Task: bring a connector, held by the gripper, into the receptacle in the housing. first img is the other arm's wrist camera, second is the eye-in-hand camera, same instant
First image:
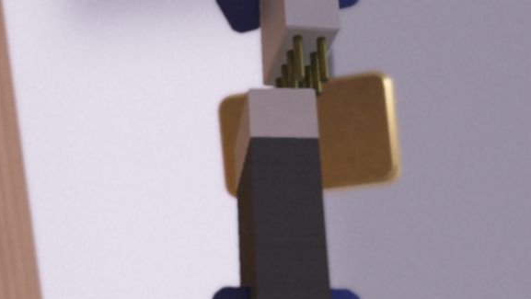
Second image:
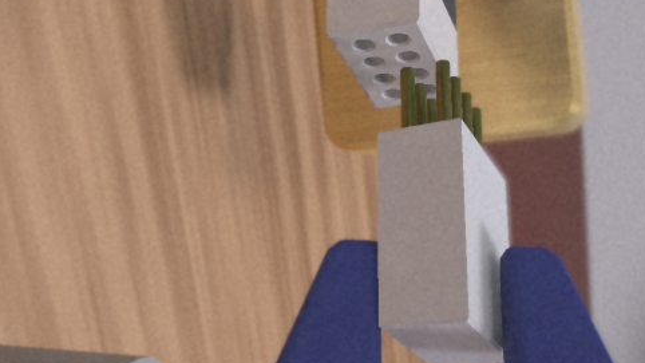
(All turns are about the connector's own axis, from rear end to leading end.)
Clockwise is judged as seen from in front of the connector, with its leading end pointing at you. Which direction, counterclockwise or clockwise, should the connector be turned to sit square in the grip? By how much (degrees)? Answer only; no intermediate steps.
28° counterclockwise
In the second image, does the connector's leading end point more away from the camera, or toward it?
away
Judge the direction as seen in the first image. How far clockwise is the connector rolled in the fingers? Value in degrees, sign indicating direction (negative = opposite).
28
